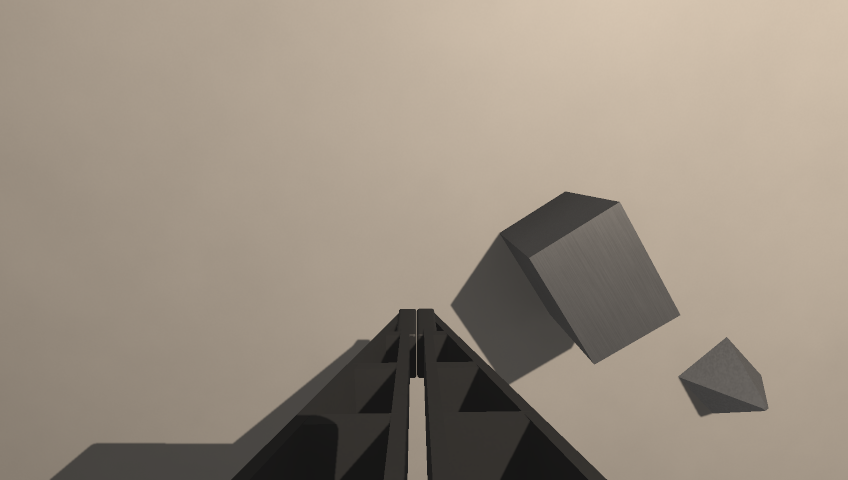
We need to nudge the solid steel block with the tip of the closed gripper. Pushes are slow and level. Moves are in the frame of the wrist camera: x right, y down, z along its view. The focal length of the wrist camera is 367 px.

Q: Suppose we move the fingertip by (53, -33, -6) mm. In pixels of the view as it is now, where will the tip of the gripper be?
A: (564, 238)

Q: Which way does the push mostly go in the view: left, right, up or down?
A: right

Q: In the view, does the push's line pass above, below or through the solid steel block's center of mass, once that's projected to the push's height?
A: Above it

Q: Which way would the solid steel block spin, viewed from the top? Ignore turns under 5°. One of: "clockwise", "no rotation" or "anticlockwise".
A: clockwise
